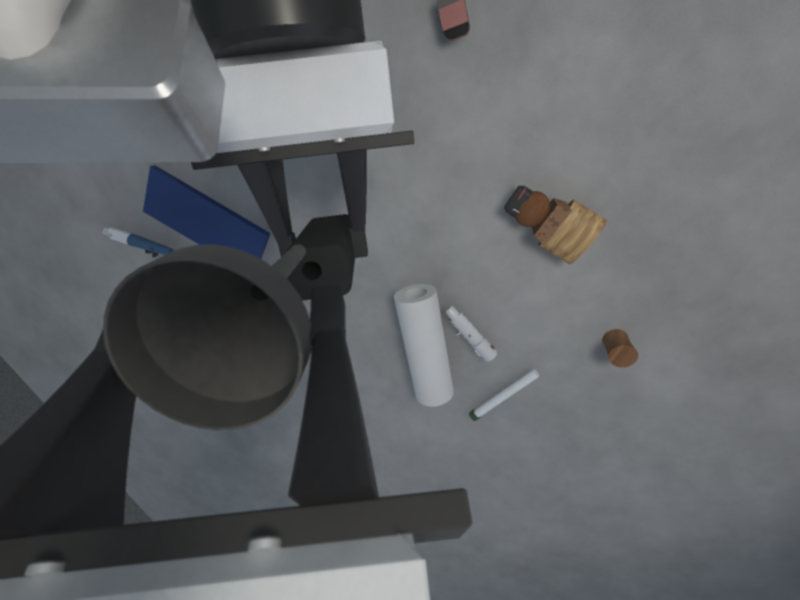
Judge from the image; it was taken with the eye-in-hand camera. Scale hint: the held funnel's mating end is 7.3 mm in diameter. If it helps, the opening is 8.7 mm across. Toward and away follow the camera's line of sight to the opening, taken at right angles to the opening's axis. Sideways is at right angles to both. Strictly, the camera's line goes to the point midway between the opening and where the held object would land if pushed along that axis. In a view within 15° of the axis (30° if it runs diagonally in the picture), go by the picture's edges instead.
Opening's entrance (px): (311, 270)
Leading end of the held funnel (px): (298, 251)
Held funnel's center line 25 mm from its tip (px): (281, 269)
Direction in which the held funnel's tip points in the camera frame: [0.01, -0.37, 0.93]
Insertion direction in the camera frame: [-0.07, -0.36, 0.93]
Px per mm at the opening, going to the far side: 2.2
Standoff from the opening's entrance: 5.2 mm
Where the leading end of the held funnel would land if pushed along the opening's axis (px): (300, 248)
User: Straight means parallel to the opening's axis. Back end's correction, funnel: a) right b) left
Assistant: a
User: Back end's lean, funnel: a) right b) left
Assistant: b
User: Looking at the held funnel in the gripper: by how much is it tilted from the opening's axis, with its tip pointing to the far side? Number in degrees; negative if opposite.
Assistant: -3
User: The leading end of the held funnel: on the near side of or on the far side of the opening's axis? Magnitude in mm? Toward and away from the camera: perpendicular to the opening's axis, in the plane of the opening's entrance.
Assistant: 6.7 mm to the near side
